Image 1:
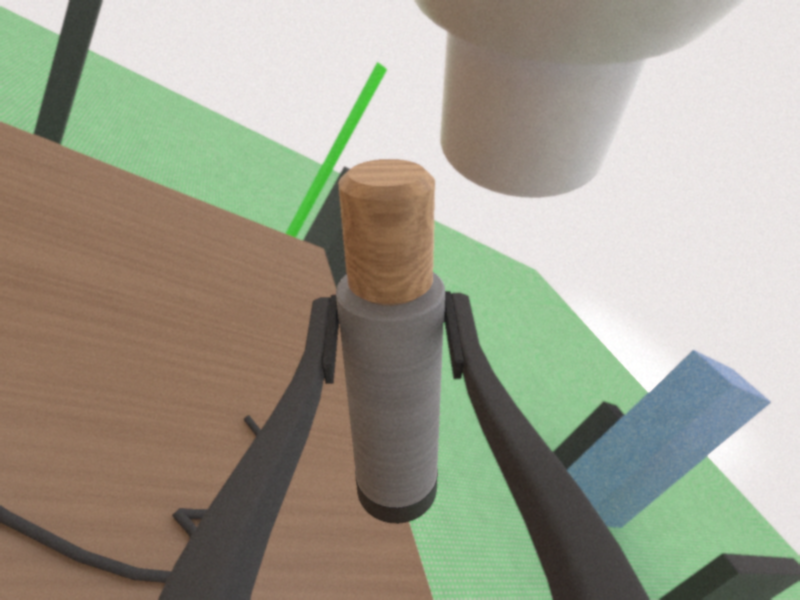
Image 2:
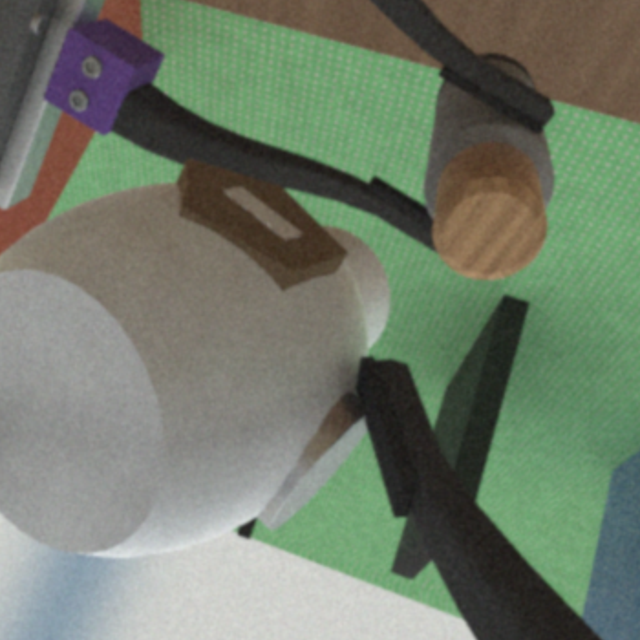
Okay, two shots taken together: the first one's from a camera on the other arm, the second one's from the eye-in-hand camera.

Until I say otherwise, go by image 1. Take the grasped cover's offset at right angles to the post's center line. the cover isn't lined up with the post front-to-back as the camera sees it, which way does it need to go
back, away from the camera
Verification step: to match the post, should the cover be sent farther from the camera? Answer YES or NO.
YES
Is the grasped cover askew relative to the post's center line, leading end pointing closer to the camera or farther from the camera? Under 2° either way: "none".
farther
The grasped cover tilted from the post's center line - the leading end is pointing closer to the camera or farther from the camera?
farther
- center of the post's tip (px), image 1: (386, 171)
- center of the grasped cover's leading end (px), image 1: (521, 141)
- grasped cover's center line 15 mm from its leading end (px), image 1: (544, 42)
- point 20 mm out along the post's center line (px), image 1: (383, 58)
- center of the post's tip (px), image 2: (488, 233)
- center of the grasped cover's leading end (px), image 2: (324, 295)
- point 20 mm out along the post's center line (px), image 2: (490, 278)
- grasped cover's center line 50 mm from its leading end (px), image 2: (161, 365)
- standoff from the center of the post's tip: 11.1 mm
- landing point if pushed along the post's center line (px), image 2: (332, 271)
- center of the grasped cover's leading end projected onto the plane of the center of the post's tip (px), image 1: (513, 209)
